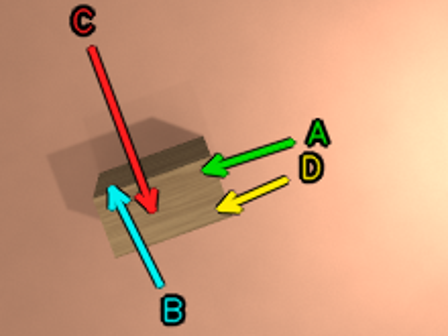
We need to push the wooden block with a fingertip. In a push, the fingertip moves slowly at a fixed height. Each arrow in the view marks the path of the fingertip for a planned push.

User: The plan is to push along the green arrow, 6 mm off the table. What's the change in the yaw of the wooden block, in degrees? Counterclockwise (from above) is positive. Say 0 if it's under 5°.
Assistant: 0
